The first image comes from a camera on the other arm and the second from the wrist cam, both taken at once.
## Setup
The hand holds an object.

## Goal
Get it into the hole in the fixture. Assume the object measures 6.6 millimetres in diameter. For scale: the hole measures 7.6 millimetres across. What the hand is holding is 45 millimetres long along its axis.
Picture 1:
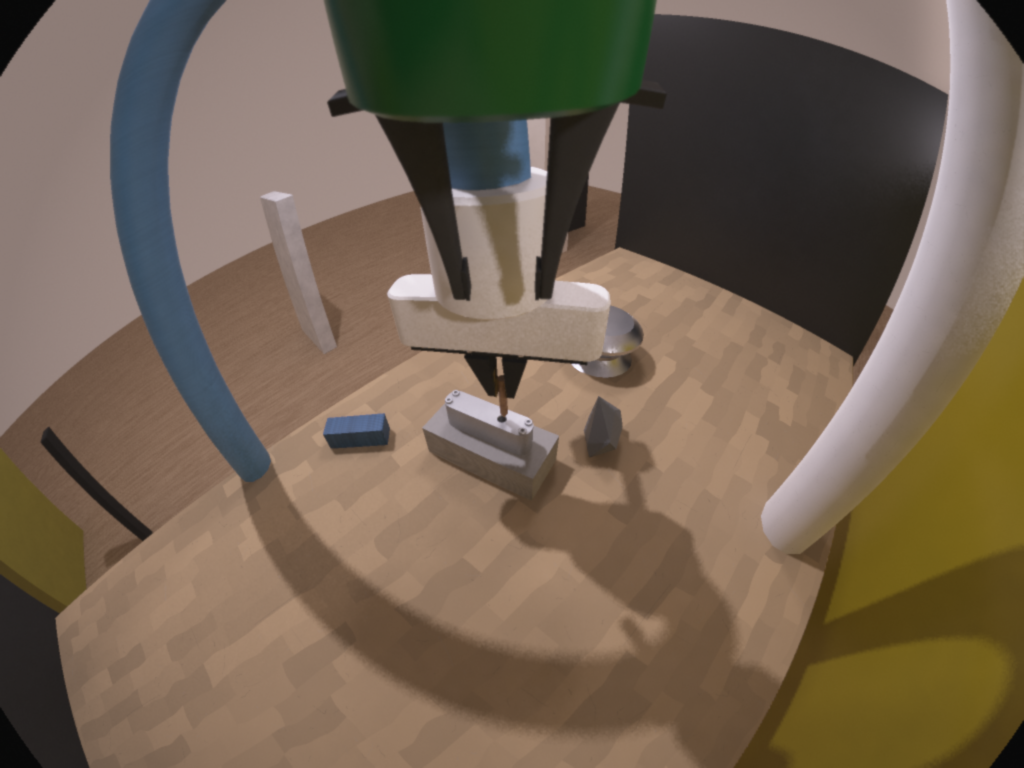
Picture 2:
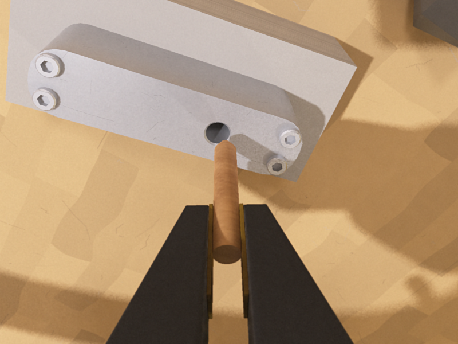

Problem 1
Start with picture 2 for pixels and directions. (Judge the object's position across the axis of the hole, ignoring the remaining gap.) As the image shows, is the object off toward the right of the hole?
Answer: Yes
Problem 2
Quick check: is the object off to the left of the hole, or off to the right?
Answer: It's off to the right.
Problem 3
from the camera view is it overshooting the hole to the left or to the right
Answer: to the right
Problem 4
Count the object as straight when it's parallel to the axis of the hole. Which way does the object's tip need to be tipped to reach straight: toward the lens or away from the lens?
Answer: Away from the lens, by 4°.
